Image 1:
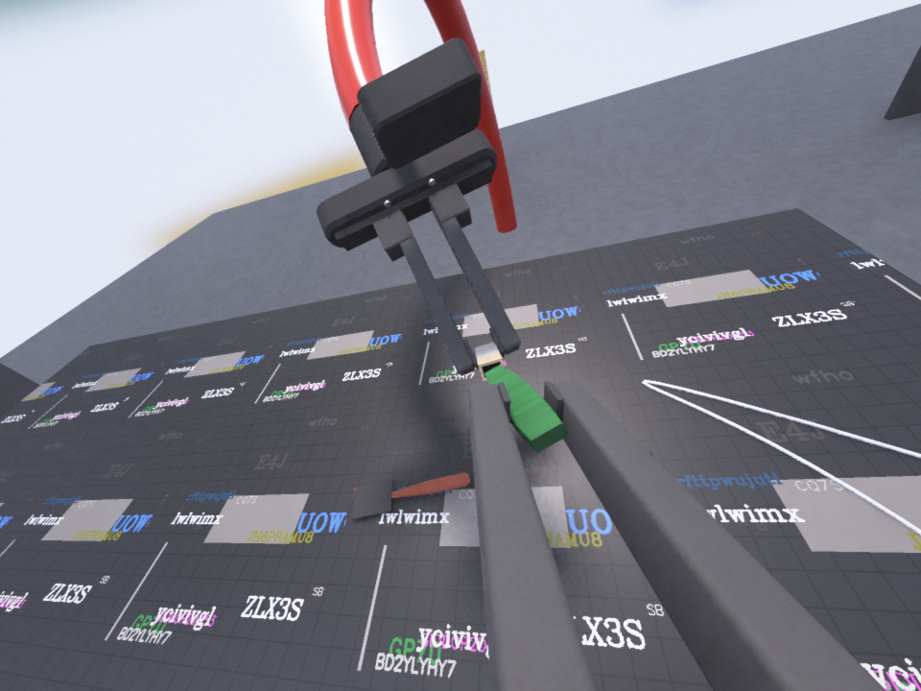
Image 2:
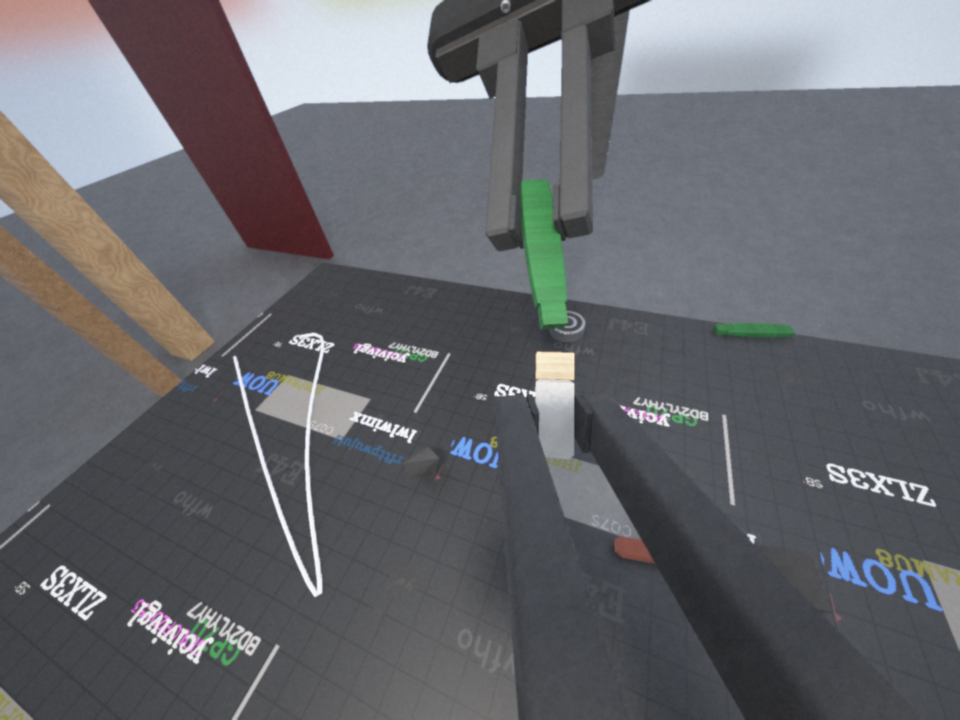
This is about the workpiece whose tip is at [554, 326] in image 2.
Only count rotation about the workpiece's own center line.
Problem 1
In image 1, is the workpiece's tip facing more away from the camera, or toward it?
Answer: Away
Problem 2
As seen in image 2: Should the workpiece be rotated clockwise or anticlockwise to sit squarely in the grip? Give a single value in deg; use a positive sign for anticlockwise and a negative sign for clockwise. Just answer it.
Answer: +27
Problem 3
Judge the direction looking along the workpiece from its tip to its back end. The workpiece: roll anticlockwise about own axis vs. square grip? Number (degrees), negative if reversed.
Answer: -27
